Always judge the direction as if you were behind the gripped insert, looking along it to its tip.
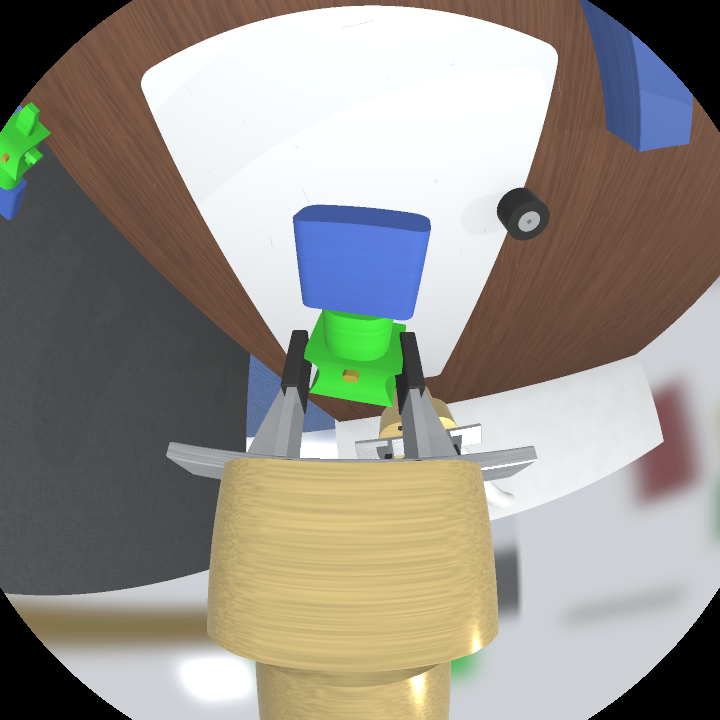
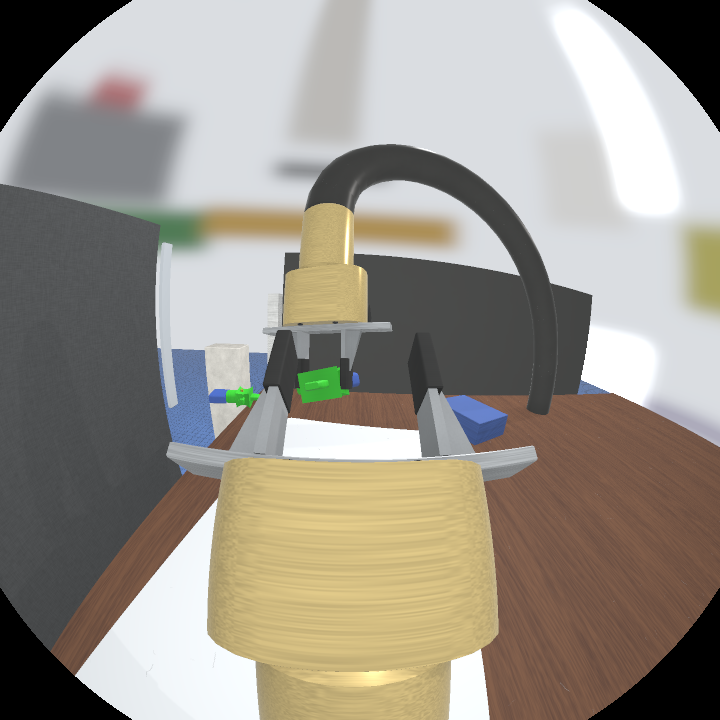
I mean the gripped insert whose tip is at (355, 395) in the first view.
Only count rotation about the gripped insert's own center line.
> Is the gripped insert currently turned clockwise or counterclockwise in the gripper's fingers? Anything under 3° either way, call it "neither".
clockwise
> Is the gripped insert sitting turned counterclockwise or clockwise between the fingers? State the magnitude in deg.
clockwise, 11°
